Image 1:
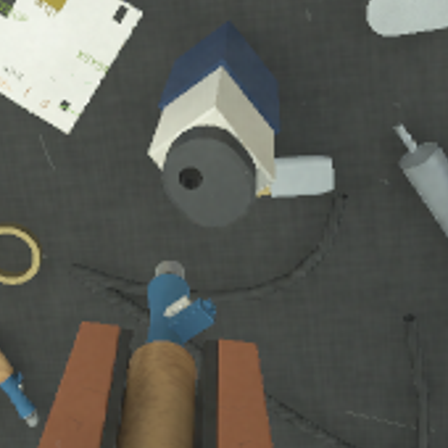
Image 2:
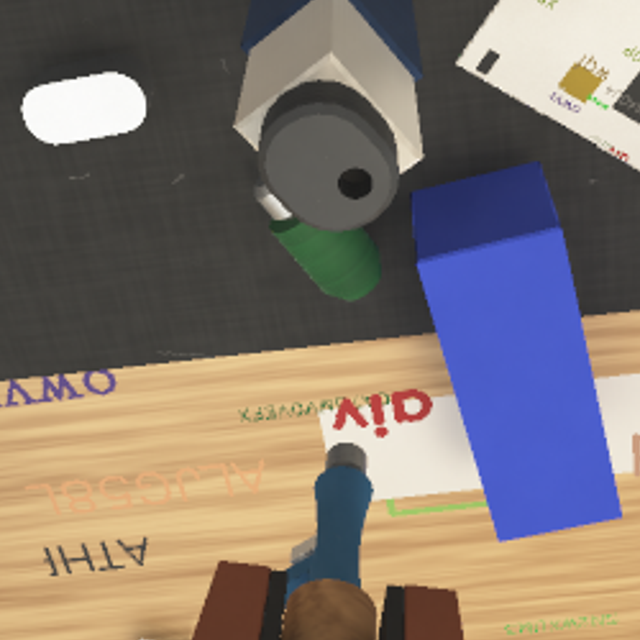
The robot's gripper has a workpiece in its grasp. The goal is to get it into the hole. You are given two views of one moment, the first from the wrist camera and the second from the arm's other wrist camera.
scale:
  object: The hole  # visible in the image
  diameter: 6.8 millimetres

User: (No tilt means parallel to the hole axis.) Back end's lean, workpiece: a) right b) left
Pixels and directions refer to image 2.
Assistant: b

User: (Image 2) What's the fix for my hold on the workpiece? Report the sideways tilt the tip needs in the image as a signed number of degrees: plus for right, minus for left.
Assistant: -4°

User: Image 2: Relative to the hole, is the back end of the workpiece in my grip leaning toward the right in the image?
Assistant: No

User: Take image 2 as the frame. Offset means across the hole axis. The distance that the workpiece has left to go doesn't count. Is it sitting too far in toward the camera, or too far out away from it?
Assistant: Too far out away from it

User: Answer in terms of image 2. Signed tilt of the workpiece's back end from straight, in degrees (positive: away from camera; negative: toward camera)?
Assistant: -2°

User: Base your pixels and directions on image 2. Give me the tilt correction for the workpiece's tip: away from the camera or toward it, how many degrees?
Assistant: Toward the camera, 2°

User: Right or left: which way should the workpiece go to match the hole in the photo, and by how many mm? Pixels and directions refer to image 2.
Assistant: Right, 1.5 mm

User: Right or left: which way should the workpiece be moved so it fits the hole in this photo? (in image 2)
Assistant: right

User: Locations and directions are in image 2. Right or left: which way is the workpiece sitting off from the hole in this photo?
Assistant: left
